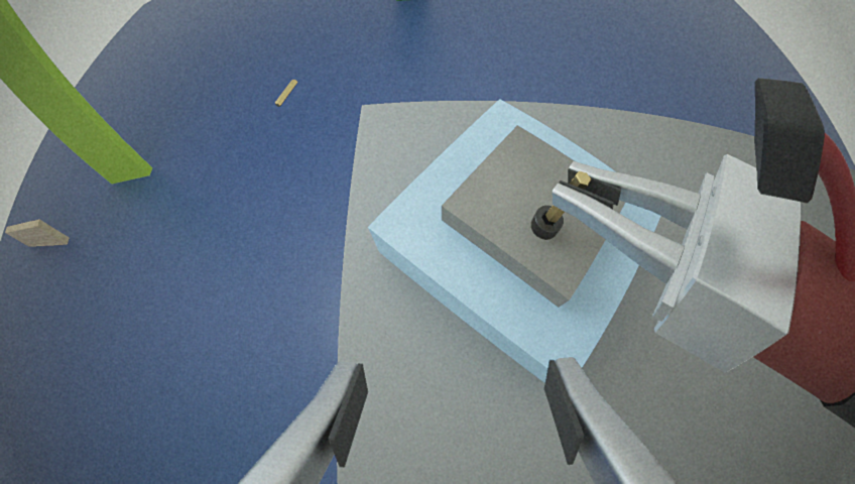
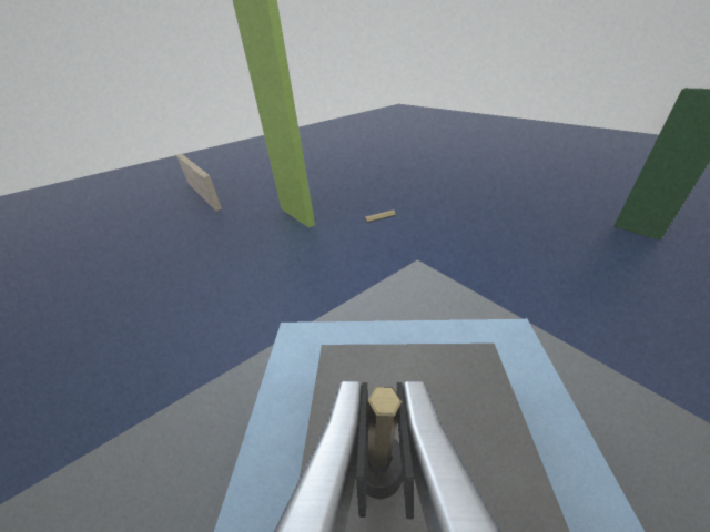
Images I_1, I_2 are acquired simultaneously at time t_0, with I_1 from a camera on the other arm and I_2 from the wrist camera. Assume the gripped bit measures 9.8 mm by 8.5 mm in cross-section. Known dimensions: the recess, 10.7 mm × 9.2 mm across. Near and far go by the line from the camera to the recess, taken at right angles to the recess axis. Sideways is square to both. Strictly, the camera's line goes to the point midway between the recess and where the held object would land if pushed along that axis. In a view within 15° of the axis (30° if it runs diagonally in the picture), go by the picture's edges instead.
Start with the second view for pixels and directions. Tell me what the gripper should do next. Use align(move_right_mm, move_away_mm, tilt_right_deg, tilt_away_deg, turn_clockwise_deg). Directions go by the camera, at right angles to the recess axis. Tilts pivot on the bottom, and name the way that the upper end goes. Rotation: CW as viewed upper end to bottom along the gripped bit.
align(0.0, 0.7, -3, 5, 0)
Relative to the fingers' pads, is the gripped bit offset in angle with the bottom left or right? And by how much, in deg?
Left, 3.6°
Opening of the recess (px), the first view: [549, 218]
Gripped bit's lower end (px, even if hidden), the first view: [552, 216]
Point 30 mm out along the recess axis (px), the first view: [563, 195]
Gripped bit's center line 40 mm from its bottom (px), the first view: [578, 184]
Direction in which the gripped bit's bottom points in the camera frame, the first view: [-0.06, 0.39, 0.92]
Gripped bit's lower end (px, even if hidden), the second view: [378, 455]
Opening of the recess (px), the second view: [378, 457]
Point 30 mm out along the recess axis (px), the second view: [376, 420]
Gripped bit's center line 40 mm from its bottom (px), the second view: [383, 411]
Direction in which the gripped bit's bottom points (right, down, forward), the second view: [0.01, 0.75, 0.66]
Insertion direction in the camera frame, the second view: [0.07, 0.80, 0.60]
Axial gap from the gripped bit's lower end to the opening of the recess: 3.4 mm
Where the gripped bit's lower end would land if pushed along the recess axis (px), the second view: [378, 459]
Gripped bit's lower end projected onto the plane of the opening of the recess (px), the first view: [550, 218]
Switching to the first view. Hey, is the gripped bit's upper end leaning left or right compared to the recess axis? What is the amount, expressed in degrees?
Right, 4.7°
